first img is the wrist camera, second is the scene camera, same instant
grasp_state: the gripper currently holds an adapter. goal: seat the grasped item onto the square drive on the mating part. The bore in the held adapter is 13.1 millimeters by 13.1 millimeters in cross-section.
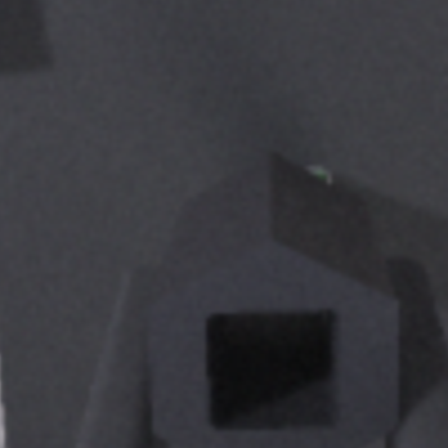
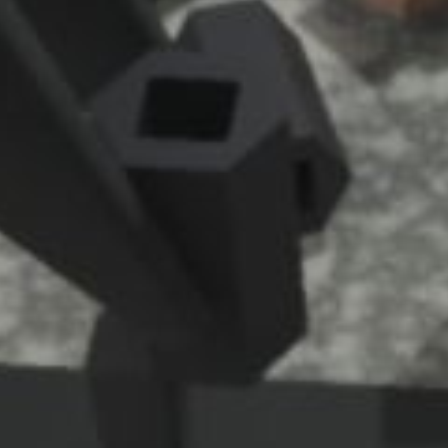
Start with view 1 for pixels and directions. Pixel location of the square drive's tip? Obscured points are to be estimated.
(303, 329)

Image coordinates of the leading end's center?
(274, 250)

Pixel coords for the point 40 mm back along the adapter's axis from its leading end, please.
(273, 362)

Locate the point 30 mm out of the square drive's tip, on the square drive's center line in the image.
(309, 421)

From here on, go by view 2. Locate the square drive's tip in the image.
(132, 342)

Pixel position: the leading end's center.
(215, 328)

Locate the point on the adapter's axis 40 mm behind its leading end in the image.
(189, 122)

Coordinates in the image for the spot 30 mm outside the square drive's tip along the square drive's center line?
(108, 191)

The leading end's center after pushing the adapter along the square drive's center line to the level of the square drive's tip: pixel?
(215, 329)

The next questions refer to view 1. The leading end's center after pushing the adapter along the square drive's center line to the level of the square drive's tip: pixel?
(274, 249)

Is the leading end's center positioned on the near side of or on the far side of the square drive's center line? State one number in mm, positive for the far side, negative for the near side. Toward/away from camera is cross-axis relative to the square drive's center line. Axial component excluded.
-12
